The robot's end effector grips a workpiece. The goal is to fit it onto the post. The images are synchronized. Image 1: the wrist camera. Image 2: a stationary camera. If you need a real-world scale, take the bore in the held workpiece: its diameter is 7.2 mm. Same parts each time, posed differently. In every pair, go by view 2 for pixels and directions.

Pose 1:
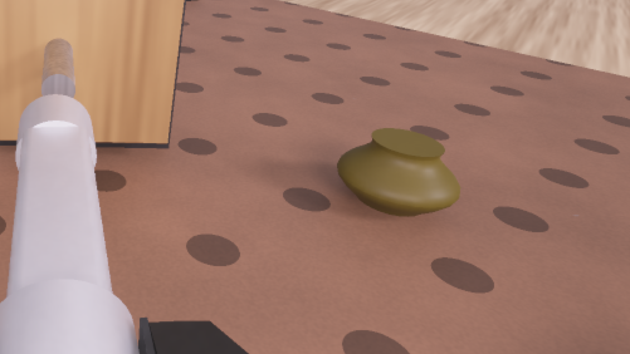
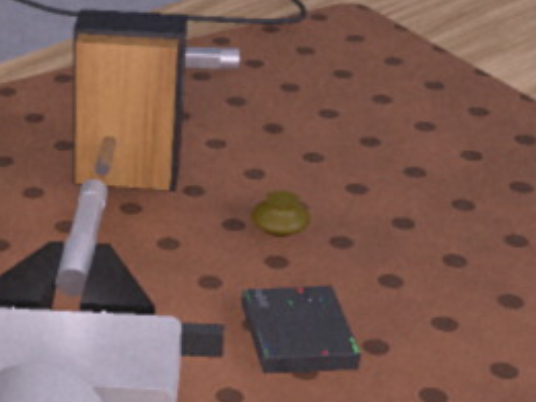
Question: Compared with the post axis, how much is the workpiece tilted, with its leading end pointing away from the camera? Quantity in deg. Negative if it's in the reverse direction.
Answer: 0
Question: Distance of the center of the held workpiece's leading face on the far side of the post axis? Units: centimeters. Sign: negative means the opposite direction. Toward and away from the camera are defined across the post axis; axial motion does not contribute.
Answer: -0.16
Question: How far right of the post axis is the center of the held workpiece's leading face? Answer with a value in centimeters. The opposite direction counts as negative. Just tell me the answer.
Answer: -0.08
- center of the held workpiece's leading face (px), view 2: (94, 190)
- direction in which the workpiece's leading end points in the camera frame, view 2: [0.19, -0.57, 0.80]
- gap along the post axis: 2.12 cm

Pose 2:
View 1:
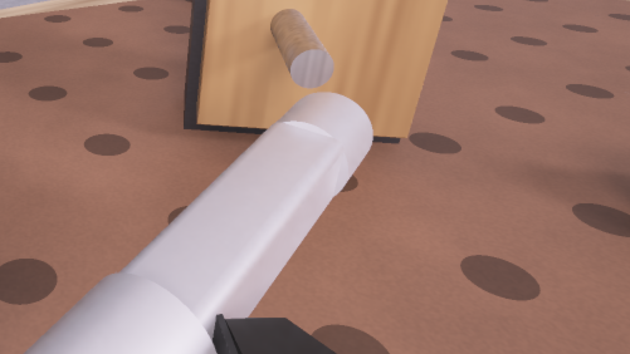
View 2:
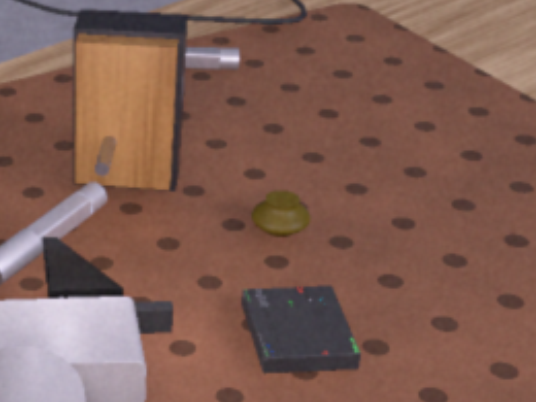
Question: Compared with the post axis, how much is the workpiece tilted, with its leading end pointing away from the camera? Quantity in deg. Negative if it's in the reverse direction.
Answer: -11
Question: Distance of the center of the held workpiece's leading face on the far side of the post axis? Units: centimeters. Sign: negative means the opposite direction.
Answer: 0.31
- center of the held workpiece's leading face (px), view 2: (96, 193)
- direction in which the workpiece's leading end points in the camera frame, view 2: [0.67, -0.50, 0.55]
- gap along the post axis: 1.55 cm

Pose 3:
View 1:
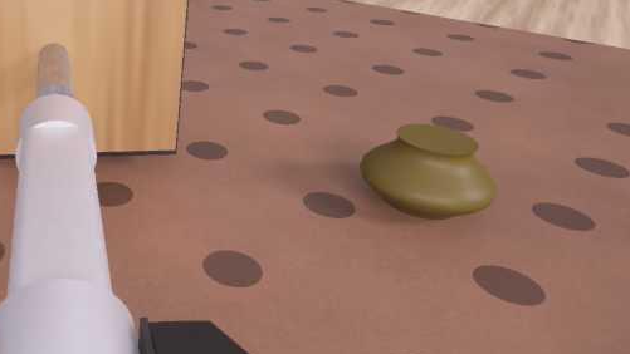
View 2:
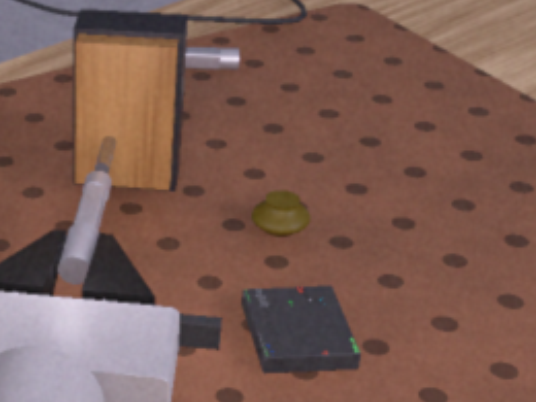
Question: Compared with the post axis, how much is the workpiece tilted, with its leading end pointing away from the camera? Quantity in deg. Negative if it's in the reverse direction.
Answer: 0
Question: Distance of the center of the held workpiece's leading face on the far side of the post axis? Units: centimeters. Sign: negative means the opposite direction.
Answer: 0.00
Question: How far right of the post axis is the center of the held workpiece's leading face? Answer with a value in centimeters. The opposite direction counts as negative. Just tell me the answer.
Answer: 0.00
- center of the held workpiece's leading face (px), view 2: (98, 181)
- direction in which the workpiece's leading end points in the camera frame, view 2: [0.21, -0.57, 0.80]
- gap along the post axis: 1.08 cm
